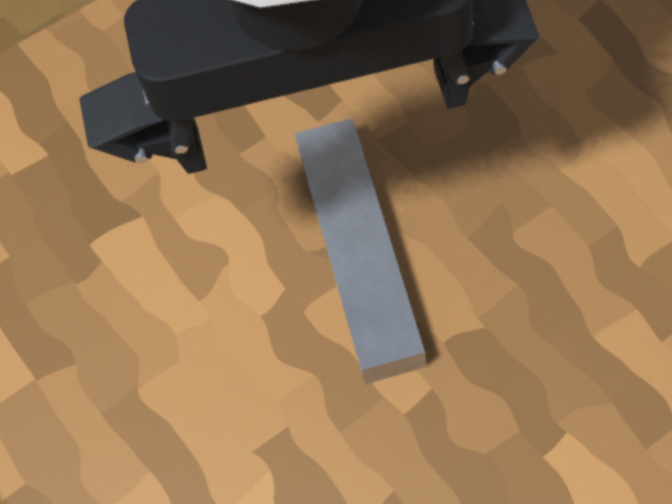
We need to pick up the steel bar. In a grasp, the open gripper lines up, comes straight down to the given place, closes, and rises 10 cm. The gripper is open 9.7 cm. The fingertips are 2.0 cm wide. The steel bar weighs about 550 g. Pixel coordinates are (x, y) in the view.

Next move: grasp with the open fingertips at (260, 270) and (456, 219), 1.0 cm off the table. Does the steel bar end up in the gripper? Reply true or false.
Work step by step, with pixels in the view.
Way in: clear.
The fingers overlap it by 0.7 cm from their tips.
Width at the pads: 2.9 cm
Once gripped, the pads press on it head-on.
Weight: about 550 g
Center of mass: (358, 246), 0.0 cm horizontally from the middle of where it's gripped
The pads can hold that.
Answer: true
